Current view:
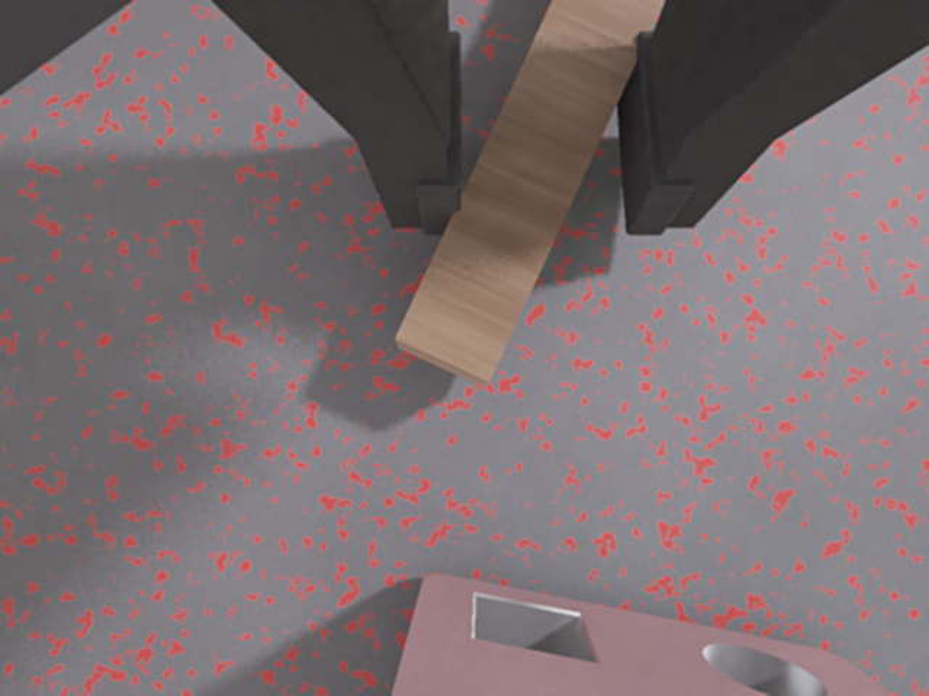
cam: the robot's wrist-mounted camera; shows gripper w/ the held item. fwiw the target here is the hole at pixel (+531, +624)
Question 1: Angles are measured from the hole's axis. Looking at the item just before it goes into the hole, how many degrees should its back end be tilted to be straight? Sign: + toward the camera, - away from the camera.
+2°
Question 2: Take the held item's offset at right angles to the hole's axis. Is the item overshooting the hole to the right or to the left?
left
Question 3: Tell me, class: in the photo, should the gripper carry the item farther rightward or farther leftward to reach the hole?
It should carry it farther rightward.
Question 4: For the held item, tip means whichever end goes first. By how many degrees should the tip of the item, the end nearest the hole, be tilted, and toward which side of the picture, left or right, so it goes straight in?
14° to the right
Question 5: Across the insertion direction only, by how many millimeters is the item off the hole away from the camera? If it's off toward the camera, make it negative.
+1.2 mm
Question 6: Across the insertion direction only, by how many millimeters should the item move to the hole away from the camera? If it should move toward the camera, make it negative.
-1.2 mm
